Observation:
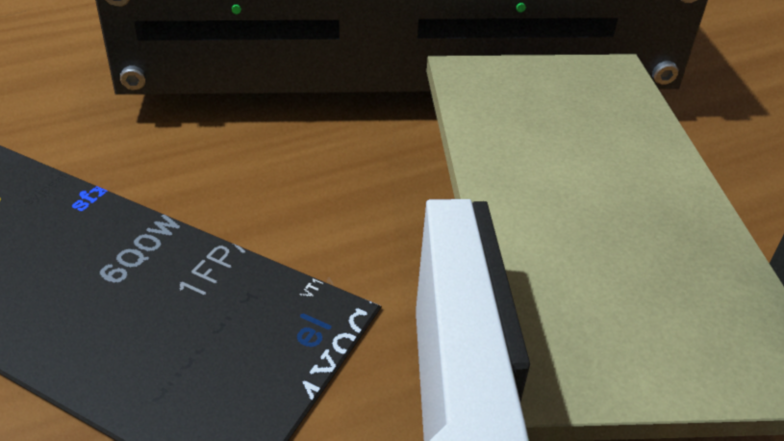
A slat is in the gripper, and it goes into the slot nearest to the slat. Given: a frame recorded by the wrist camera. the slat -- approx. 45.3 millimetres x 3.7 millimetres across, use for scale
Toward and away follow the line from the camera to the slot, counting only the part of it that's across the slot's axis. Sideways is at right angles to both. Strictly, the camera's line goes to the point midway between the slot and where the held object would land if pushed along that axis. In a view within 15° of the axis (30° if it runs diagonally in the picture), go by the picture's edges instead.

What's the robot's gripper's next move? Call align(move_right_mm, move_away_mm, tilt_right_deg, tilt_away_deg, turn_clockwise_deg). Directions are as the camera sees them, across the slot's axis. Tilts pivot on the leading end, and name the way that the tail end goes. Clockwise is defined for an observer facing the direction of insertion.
align(0.2, 0.6, 0, 0, 0)
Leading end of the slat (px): (530, 62)
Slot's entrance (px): (517, 28)
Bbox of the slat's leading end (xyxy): [426, 53, 635, 70]
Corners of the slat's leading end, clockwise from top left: (427, 55), (635, 53), (631, 68), (426, 70)
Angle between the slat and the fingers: 0°
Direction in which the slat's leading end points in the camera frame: [-0.04, -0.63, 0.78]
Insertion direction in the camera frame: [-0.04, -0.63, 0.77]
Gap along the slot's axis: 16.1 mm
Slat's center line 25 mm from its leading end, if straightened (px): (559, 129)
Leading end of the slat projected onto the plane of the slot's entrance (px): (515, 26)
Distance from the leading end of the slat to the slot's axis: 0.6 mm
